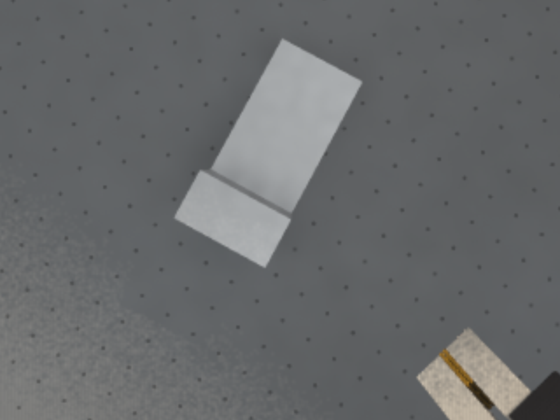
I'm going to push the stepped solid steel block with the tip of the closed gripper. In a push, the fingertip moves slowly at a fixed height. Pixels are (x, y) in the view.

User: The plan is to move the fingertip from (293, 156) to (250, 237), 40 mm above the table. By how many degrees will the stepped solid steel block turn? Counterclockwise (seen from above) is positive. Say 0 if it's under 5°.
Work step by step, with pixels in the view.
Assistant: In the view, it goes mostly down.
The center of mass is at (258, 177).
The push's line passes right of the center of mass.
Pushing down, right of the center of mass, turns it clockwise.
Answer: -19
